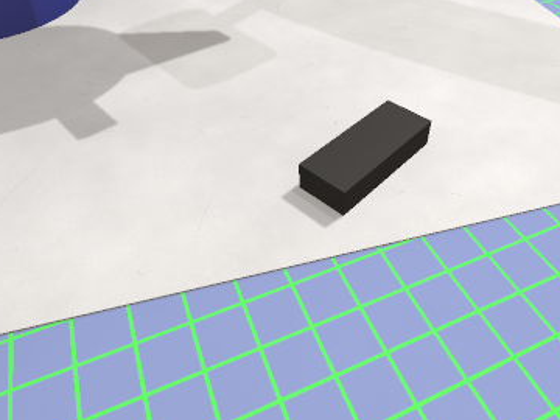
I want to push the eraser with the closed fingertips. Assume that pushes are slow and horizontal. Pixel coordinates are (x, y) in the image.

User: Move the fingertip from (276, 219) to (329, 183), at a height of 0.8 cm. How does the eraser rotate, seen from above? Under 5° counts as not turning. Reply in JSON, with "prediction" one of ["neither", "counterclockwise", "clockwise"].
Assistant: {"prediction": "neither"}
